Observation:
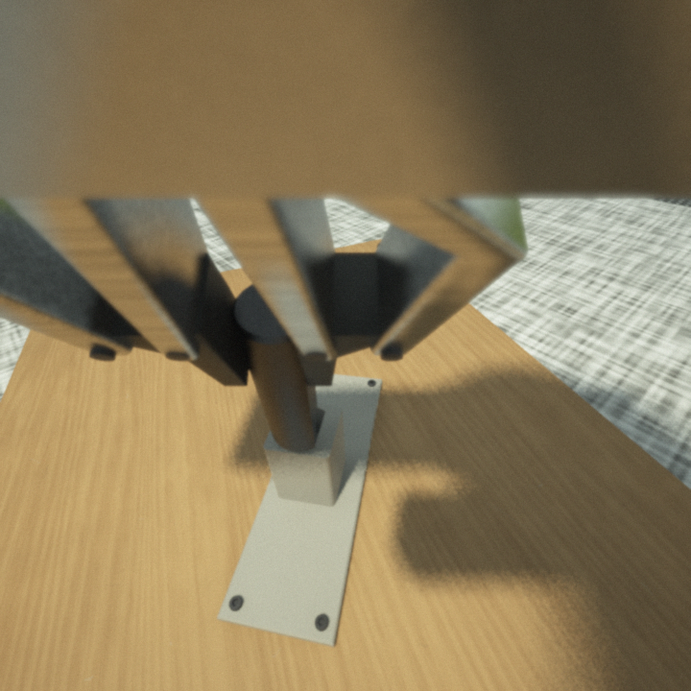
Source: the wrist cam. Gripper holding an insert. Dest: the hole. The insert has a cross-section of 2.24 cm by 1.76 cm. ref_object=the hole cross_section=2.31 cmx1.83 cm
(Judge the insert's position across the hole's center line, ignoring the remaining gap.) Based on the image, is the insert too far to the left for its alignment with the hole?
Yes

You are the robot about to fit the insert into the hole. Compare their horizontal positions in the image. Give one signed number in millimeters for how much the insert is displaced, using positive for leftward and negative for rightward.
+2 mm

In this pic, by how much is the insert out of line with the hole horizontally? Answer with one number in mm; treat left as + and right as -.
+2 mm

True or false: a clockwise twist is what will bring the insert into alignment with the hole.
True

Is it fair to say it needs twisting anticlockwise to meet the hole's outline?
No

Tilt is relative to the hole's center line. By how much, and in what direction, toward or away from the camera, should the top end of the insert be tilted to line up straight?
15° away from the camera

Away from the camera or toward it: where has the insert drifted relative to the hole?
Toward it
